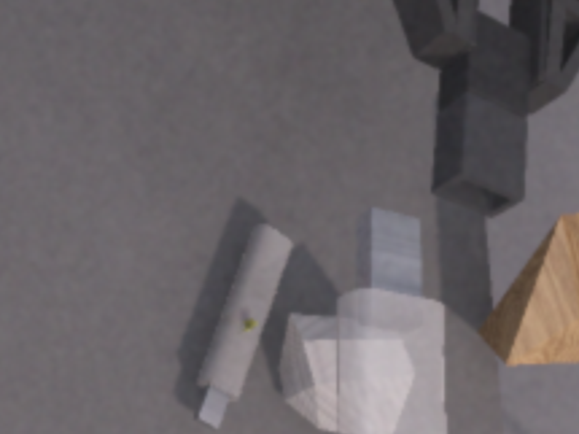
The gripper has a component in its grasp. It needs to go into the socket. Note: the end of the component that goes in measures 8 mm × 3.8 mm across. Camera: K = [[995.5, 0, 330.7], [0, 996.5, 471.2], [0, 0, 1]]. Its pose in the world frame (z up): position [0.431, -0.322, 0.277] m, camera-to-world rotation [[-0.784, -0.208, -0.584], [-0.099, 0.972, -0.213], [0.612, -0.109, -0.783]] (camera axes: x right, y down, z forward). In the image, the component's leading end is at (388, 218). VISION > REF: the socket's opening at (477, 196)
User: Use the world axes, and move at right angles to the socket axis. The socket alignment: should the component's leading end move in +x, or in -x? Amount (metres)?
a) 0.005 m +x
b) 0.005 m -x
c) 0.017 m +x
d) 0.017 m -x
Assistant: d
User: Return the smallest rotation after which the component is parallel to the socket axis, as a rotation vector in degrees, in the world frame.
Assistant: [0, 0, -7]
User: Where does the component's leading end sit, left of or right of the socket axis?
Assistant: left
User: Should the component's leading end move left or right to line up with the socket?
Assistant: right
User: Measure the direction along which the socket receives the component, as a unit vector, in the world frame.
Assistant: [0.00, -1.00, -0.02]
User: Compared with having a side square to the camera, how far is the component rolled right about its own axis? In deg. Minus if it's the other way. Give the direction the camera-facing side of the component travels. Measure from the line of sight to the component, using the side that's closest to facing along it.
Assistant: +34
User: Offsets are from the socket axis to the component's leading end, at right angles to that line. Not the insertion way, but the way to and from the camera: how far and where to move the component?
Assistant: 12 mm farther from the camera
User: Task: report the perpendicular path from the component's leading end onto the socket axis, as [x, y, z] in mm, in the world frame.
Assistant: [-17.1, 0.0, -0.8]
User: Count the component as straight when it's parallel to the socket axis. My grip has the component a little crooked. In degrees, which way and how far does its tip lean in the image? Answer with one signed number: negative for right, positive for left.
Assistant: 5°
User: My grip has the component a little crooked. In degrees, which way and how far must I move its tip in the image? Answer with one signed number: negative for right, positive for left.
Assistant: -5°
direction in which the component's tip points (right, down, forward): [-0.01, -0.99, 0.16]
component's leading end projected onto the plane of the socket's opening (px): (394, 147)
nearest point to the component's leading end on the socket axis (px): (473, 262)
